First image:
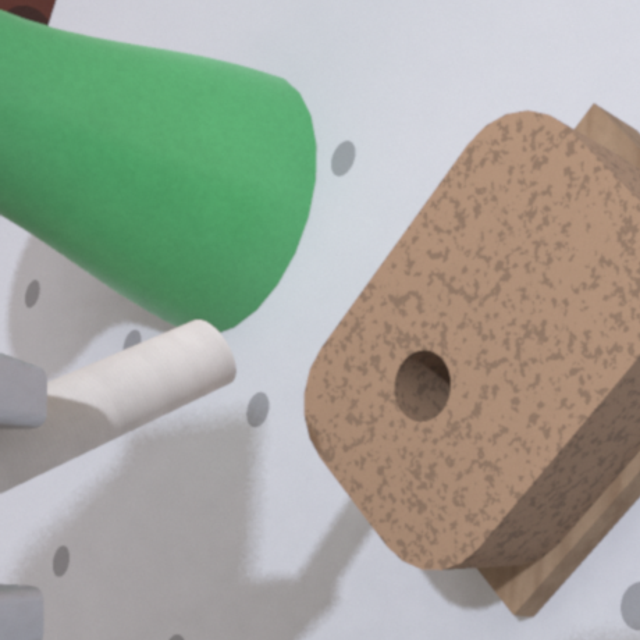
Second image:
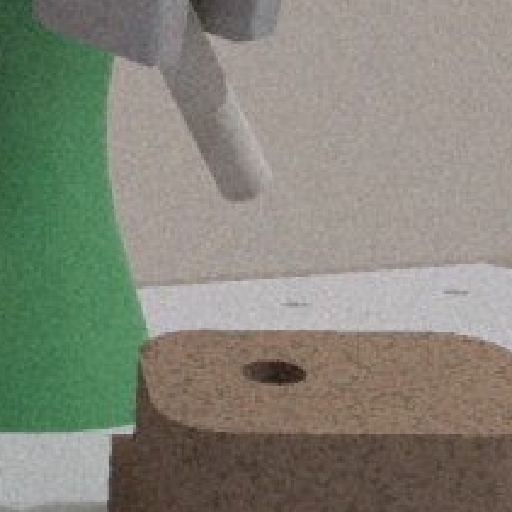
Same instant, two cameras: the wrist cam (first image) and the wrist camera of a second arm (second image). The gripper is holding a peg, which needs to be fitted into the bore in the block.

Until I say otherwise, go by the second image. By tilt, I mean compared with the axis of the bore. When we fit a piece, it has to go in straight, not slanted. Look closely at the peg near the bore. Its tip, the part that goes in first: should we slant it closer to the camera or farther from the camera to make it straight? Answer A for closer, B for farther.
A

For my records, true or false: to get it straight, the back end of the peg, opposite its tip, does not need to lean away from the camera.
False

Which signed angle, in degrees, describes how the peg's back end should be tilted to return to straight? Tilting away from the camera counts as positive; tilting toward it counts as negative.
+19°

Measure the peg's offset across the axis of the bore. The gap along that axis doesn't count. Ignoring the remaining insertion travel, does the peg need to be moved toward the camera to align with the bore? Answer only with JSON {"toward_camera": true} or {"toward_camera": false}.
{"toward_camera": true}

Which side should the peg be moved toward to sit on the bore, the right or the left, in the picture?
right

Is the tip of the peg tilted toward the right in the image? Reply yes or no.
yes
